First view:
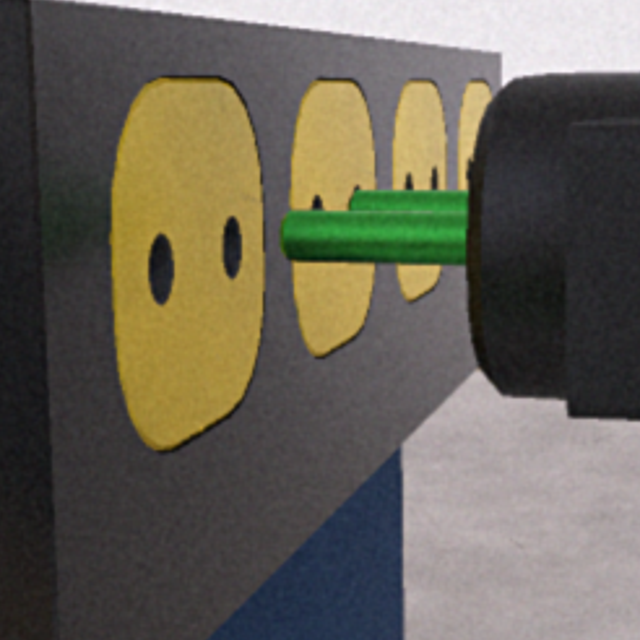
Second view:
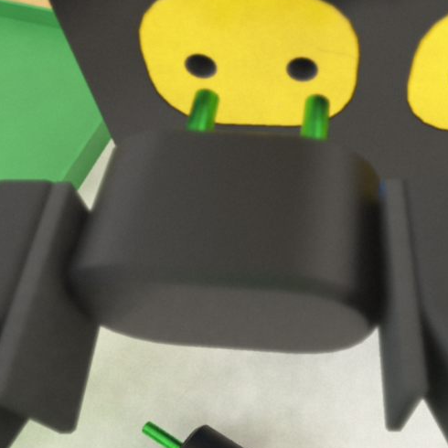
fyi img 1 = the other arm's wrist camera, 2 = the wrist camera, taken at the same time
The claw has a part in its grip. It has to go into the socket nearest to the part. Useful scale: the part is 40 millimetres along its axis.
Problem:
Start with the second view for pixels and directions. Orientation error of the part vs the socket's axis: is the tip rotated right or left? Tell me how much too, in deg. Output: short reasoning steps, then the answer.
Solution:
Tip at (262, 98)
30 mm back along its center line: (235, 252)
If it were straight, that would be at (245, 251)
The difference has a component of 10.3 px left
At about 7.18 px/mm, that's 10.3 / 7.18 = 1.4 mm
Its rear end leans asin(1.4 / 30) = 3° that way, so its tip points right
=> right, 3°
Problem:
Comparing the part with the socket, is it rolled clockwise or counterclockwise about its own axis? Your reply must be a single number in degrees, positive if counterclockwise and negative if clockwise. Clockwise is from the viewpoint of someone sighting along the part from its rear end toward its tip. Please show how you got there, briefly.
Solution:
Across its tip, its midline runs from (195, 94) to (329, 101)
Matched to the socket, that would run from (195, 93) to (329, 102)
So it's rolled about 1° counterclockwise
=> 1
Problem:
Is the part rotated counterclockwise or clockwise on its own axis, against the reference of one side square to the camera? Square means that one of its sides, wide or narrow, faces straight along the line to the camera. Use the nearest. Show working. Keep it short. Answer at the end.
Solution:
Across its tip, its midline runs from (195, 94) to (329, 101)
Square to the camera, that would run from (194, 84) to (327, 111)
So it's rolled about 12° counterclockwise
=> counterclockwise
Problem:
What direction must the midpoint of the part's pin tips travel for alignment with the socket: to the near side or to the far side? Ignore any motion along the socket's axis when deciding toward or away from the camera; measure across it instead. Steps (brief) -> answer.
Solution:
The second view: tip at (262, 98), socket at (251, 68)
The first view: tip at (321, 223), socket at (199, 257)
Let g be the gap along the axis, d the offset away from the second view's camera, and s the offset to the right in the second view
s ≈ 2.6 mm
In the second view it looks 4.7 mm out along the axis: 0.67 g + 0.74 d - 0.01 s = 4.7
In the first view it looks 10.9 mm out along the axis: 0.94 g - 0.02 d + 0.33 s = 10.9
Solving: g = 10.6 mm, d = -3.2 mm
=> far side
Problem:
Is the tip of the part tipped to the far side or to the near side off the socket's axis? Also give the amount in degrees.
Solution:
near side, 1°
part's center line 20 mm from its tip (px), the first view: (546, 227)
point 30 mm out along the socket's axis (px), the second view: (234, 200)
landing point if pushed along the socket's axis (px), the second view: (266, 56)
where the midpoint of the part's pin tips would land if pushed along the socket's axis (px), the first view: (209, 223)
